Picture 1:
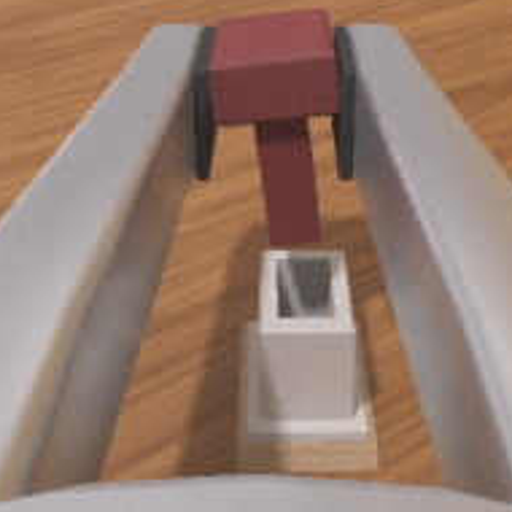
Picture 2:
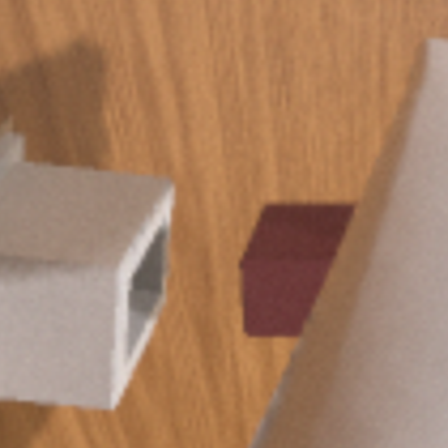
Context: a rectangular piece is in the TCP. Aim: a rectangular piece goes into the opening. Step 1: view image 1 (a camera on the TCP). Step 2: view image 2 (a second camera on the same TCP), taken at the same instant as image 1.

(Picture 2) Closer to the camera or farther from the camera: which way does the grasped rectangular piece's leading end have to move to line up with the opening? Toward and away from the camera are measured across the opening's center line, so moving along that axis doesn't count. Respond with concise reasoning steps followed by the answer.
Picture 2: tip at [253, 266], opening at [146, 286]
Picture 1: tip at [295, 220], opening at [304, 286]
Let g be the gap along the axis, d the offset away from picture 2's camera, and s the offset downward in picture 2
s ≈ -2.8 mm
In picture 2 it looks 9.4 mm out along the axis: 0.98 g + 0.19 d = 9.4
In picture 1 it looks -1.6 mm across the axis (right is positive): 0.43 d + 0.9 s = -1.6
Solving: g = 9.2 mm, d = 2.1 mm
Answer: Closer

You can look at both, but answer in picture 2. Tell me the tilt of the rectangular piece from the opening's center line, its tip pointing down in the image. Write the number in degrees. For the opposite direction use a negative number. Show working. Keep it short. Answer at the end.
Tip at [253, 266]
10 mm back along its center line: [360, 266]
If it were straight, that would be at [359, 277]
The difference has a component of 10.9 px up in the image
At about 10.94 px/mm, that's 10.9 / 10.94 = 1.0 mm
Its tail end leans asin(1.0 / 10) = 6° that way, so its tip points down in the image
Answer: 6

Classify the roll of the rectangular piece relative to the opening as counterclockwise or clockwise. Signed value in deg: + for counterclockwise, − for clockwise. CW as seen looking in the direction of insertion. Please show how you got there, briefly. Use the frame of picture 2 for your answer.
Across its tip, its midline runs from [251, 229] to [255, 302]
Matched to the opening, that would run from [251, 230] to [255, 302]
So it's rolled about 1° clockwise
Answer: -1
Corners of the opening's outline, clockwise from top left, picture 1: [276, 258], [329, 258], [336, 317], [277, 318]
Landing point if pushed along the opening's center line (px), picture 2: [156, 256]
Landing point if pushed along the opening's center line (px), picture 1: [294, 272]
